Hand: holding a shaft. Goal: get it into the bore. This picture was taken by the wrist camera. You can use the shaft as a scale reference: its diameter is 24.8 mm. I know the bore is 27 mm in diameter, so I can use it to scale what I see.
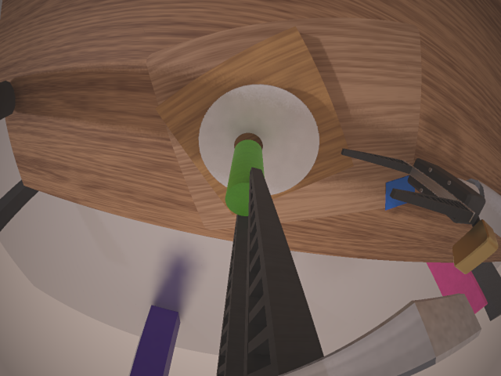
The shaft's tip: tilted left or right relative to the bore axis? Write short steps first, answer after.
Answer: Tip at (248, 152)
50 mm back along its center line: (246, 182)
If it were straight, that would be at (243, 183)
The difference has a component of 2.7 px right
At about 1.48 px/mm, that's 2.7 / 1.48 = 1.8 mm
Its back end leans asin(1.8 / 50) = 2° that way, so its tip points left
Answer: left

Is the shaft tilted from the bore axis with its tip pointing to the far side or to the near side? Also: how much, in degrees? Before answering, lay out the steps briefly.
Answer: If it were straight, the shaft would be seen about 25° from end-on
It's seen about 24° from end-on
Its back end leans 25 - 24 = 1° to the near side, so its tip points to the far side
Answer: far side, 1°

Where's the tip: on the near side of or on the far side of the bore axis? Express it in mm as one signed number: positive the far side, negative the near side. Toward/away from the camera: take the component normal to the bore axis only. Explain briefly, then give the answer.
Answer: Tip at (248, 152), bore at (248, 146)
Gap along the axis ≈ 13.0 mm
Pushed straight in, it lands at (248, 147)
Its miss has a component of 0.6 px to the far side
Scale that way ≈ 0.99 px/mm
Offset = 0.6 / 0.99 = 0.6 mm
Answer: 0.6
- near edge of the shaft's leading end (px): (250, 139)
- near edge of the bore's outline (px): (250, 132)
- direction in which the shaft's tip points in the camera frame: [0.02, -0.56, 0.83]
